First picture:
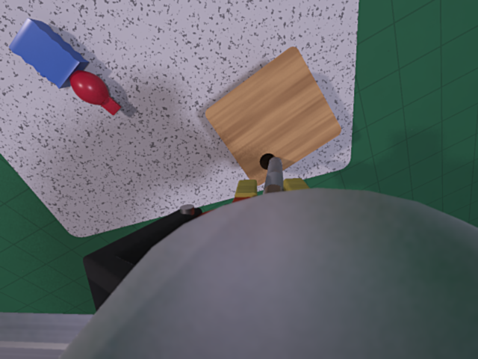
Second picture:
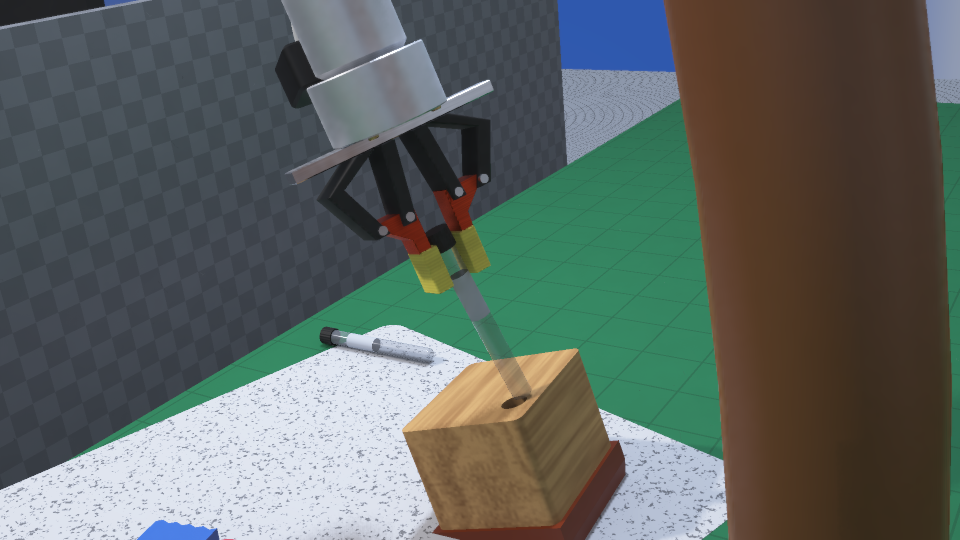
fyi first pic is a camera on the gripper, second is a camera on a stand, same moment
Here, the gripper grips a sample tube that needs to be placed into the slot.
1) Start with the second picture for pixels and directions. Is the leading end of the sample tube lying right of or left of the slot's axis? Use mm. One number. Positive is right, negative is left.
5.6
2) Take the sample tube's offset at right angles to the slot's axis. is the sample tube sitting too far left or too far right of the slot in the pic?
too far right
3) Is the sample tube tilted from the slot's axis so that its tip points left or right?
right
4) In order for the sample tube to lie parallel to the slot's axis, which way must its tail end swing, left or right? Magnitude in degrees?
right, 8°
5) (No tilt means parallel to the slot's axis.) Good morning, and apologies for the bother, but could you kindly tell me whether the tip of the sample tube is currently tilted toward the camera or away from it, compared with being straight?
Away
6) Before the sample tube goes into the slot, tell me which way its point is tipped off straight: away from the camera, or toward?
Away
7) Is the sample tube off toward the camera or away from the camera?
away from the camera
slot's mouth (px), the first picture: (268, 161)
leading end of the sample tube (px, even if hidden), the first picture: (275, 163)
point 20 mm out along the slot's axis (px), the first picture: (271, 167)
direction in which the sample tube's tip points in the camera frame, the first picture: [0.17, -0.28, 0.94]
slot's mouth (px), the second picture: (514, 402)
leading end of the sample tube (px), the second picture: (522, 394)
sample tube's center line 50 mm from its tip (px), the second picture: (478, 311)
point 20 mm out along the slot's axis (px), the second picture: (501, 366)
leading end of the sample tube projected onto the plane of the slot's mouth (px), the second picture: (524, 397)
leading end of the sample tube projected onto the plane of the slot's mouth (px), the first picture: (275, 162)
